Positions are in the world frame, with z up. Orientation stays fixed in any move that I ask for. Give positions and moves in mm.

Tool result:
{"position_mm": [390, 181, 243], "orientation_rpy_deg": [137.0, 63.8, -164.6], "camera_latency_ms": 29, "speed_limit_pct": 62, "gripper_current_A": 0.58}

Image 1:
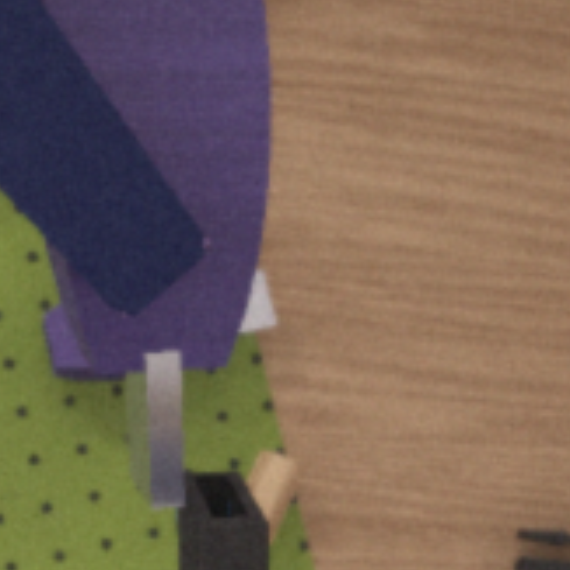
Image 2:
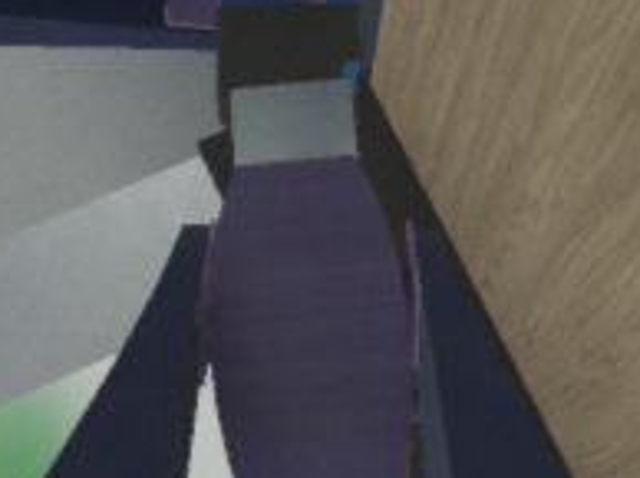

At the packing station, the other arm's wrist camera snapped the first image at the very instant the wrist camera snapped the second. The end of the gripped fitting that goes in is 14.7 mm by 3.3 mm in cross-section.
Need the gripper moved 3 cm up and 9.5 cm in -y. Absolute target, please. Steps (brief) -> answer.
Now at [390, 181, 243]
Move by [0, -95, 30]
x: 390 + 0 = 390
y: 181 - 95 = 86
z: 243 + 30 = 273
Answer: [390, 86, 273]
